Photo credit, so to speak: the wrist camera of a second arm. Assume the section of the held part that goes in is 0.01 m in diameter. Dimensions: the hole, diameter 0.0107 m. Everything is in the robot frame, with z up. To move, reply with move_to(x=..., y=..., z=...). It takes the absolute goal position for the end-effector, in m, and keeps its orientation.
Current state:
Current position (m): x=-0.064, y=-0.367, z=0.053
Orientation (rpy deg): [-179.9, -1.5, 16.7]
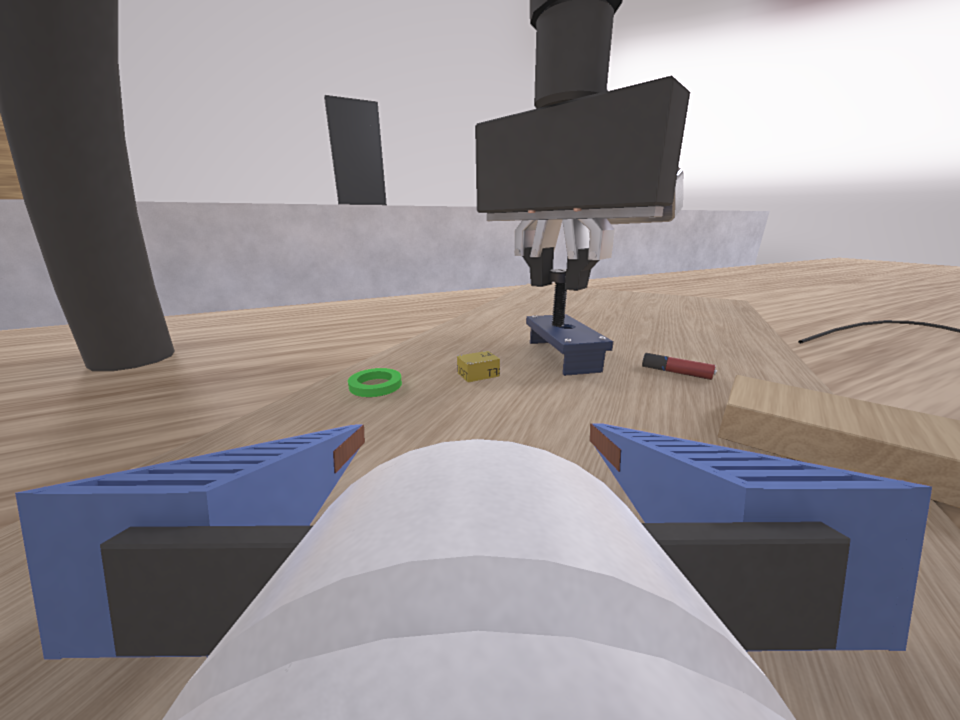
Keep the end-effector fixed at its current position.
move_to(x=-0.064, y=-0.367, z=0.053)
